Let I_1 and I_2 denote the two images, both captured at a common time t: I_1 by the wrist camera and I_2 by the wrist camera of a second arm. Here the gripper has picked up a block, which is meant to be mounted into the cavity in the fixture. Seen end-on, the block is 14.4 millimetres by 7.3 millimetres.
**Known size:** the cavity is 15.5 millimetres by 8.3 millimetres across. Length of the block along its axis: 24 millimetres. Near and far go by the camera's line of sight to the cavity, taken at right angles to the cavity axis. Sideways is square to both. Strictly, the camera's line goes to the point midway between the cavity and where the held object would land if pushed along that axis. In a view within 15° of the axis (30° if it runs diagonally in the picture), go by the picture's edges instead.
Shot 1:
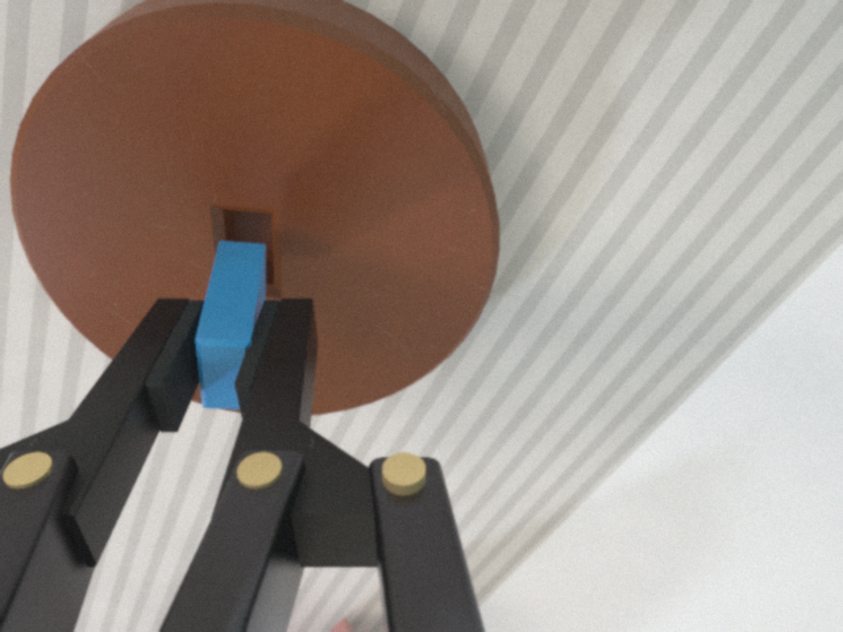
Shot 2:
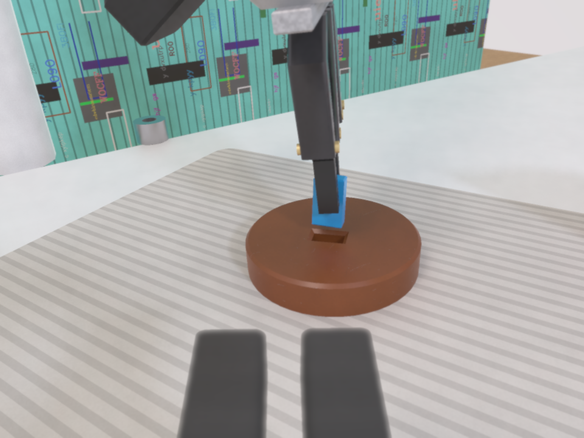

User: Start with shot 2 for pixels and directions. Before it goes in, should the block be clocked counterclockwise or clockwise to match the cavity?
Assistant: counterclockwise
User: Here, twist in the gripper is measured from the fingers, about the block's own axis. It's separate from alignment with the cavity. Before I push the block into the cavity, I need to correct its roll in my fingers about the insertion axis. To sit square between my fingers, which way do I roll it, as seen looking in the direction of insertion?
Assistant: Counterclockwise
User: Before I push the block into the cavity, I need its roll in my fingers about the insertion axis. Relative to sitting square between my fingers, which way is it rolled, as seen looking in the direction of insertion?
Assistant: Clockwise
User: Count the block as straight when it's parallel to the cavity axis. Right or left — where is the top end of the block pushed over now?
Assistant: It is pushed over to the right.
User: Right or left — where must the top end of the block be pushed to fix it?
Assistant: It must be pushed to the left.
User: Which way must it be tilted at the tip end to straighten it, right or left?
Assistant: right
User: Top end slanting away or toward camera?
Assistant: away
